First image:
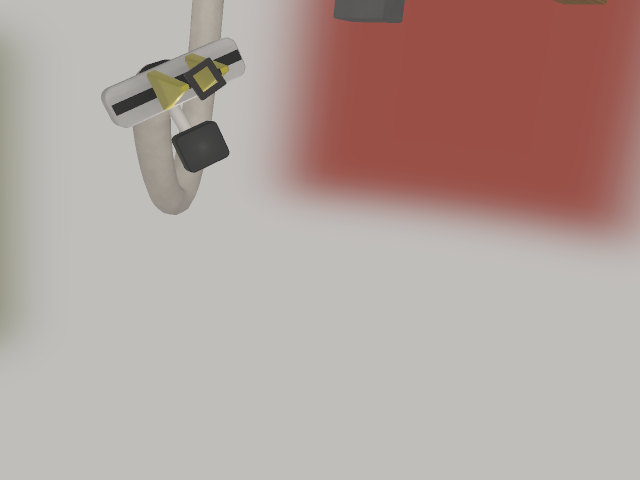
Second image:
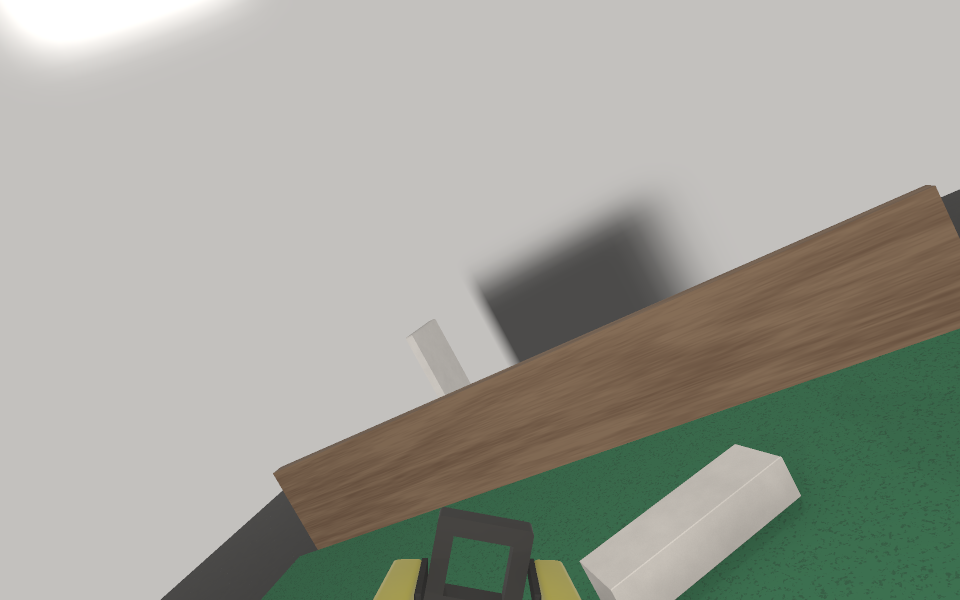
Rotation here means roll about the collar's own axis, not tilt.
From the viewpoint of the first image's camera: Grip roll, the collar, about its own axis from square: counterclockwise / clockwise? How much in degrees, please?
10 degrees counterclockwise
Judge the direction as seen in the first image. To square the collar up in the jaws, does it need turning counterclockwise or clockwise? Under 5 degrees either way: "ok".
clockwise
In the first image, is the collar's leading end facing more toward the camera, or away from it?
toward
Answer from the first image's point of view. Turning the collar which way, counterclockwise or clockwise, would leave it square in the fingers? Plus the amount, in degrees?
10 degrees clockwise
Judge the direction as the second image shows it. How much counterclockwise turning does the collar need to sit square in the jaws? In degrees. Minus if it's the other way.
+10
